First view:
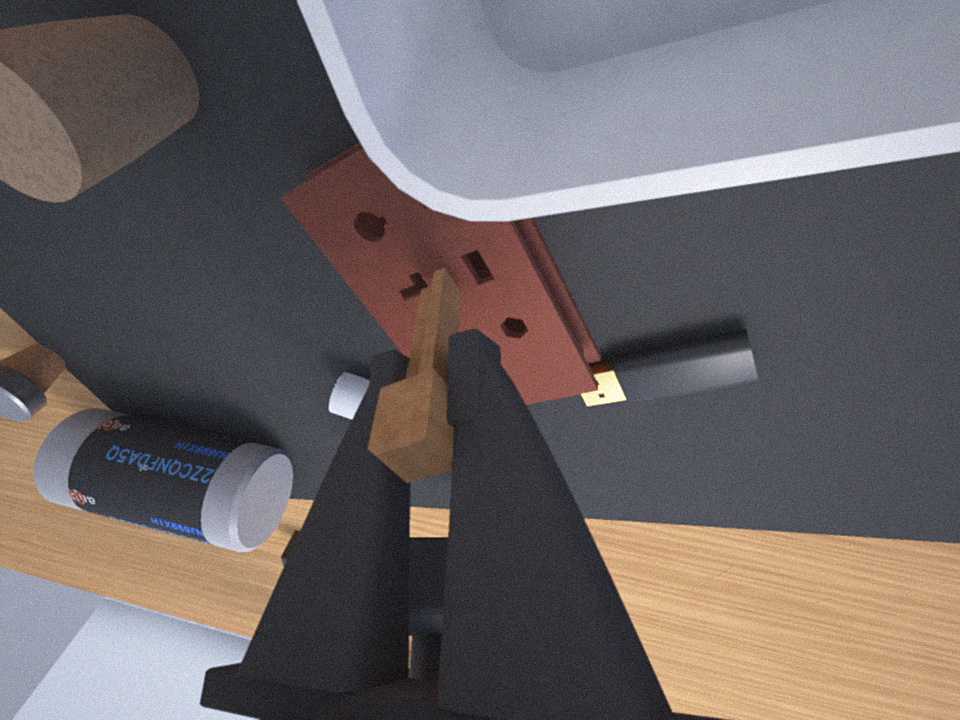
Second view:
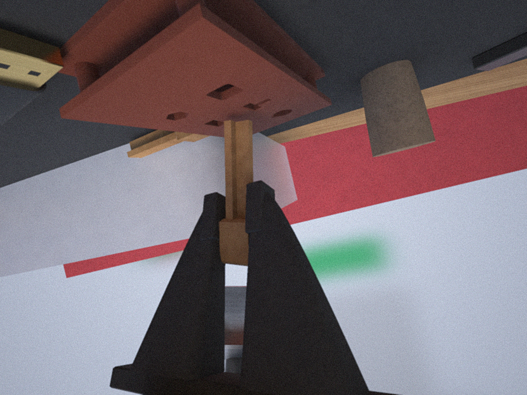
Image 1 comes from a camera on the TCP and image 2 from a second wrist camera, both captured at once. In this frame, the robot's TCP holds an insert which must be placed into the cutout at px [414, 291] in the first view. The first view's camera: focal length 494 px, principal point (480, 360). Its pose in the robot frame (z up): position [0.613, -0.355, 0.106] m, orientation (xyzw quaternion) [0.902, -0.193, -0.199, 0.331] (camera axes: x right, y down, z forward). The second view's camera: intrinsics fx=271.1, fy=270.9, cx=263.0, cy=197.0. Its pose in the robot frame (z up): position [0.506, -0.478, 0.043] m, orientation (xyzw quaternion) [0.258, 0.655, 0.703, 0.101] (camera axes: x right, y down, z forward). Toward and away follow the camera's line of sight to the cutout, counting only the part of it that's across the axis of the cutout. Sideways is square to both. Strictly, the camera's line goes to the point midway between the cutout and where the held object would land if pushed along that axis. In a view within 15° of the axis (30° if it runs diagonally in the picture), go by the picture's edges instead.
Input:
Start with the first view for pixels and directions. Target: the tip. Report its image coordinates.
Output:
(438, 287)
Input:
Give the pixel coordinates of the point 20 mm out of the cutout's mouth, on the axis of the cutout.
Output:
(384, 344)
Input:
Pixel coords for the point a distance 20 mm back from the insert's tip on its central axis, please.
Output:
(430, 346)
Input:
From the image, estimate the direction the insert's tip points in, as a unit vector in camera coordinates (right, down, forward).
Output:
[0.02, -0.70, 0.71]
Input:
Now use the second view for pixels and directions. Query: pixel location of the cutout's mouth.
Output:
(259, 104)
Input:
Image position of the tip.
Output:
(240, 122)
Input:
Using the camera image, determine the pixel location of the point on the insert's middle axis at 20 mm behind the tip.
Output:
(241, 180)
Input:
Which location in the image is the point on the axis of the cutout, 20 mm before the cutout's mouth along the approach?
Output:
(273, 164)
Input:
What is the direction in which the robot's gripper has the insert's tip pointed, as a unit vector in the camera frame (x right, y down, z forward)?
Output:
[-0.02, -1.00, 0.00]
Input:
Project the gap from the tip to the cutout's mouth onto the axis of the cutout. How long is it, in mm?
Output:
3.0 mm
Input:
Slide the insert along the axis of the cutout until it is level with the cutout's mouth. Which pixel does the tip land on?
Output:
(238, 113)
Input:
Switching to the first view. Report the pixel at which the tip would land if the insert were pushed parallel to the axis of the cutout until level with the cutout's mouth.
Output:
(442, 280)
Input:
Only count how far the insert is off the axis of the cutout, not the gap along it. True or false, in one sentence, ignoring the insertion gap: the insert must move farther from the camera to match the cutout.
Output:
True, it must move farther from the camera.
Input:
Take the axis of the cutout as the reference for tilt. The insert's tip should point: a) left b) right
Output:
b
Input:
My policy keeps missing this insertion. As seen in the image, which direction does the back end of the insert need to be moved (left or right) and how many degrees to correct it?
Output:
Left, 11 degrees
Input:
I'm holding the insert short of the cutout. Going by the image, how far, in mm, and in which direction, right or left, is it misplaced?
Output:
4.6 mm, right
